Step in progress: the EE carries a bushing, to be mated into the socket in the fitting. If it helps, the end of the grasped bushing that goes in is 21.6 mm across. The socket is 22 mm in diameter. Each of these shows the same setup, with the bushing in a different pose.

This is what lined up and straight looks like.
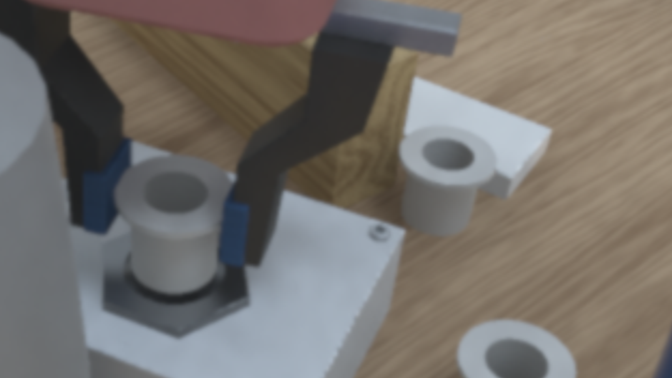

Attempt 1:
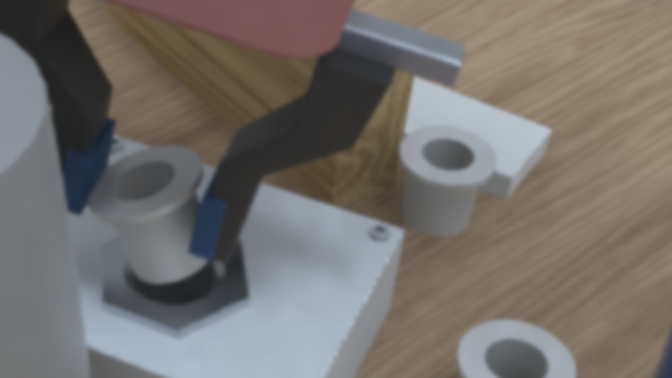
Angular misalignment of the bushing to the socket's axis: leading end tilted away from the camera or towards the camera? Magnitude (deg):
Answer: 6.0° towards
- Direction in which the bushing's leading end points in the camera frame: [0.30, 0.75, 0.59]

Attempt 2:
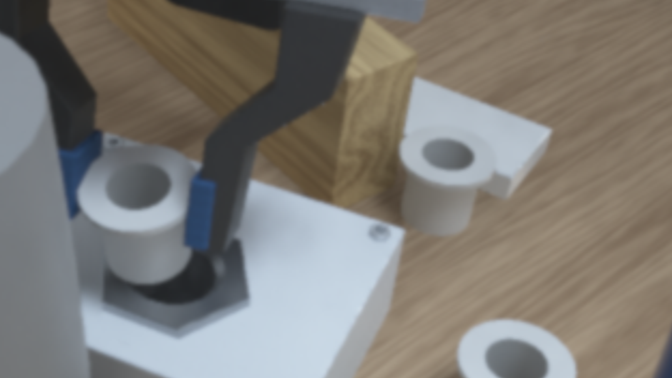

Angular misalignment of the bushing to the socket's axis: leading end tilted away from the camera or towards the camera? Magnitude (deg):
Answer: 5.5° away
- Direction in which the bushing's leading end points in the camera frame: [0.08, 0.65, 0.76]

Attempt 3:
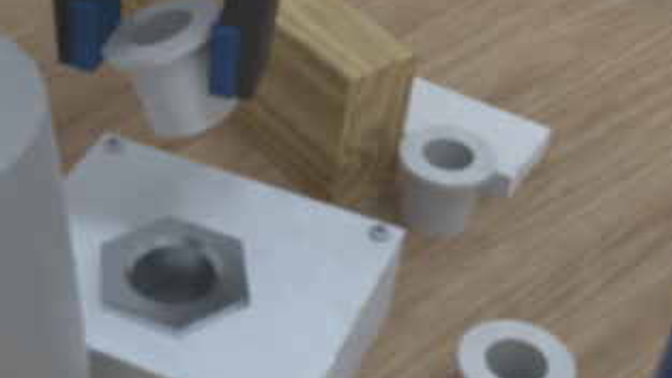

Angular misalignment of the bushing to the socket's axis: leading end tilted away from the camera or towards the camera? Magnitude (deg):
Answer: 6.7° towards
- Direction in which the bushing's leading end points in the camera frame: [0.34, 0.75, 0.57]

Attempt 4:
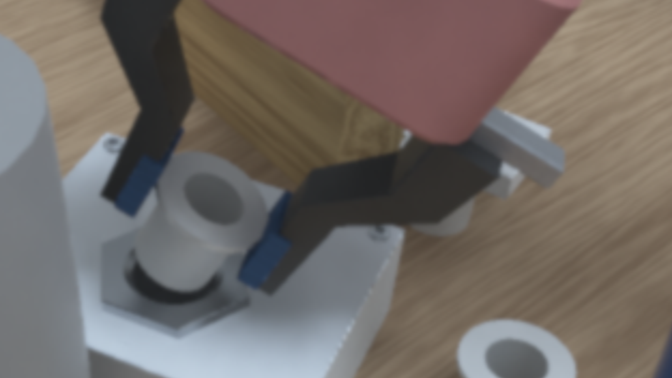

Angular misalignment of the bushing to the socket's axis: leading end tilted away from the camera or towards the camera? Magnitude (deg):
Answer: 7.1° away
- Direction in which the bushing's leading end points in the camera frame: [-0.42, 0.57, 0.71]

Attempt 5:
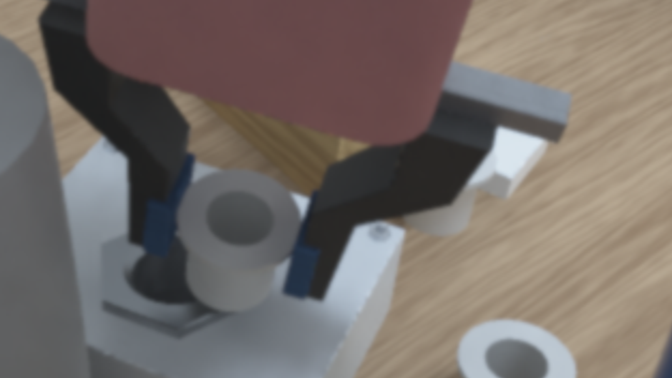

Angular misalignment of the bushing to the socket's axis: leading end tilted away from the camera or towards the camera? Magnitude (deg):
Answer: 11.9° away
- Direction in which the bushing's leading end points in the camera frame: [-0.07, 0.56, 0.83]

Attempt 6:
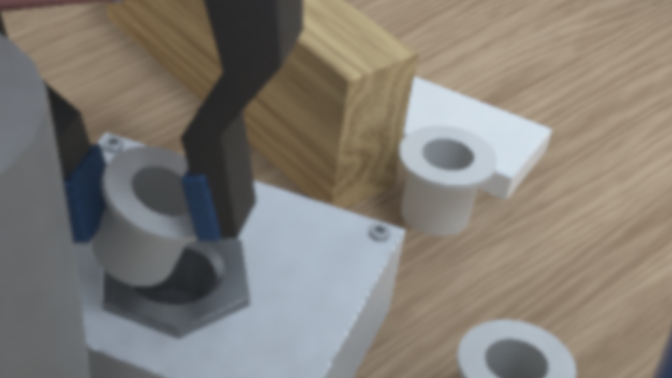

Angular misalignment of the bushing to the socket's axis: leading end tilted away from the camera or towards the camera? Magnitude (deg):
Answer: 6.5° away
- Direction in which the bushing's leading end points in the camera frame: [-0.34, 0.60, 0.72]
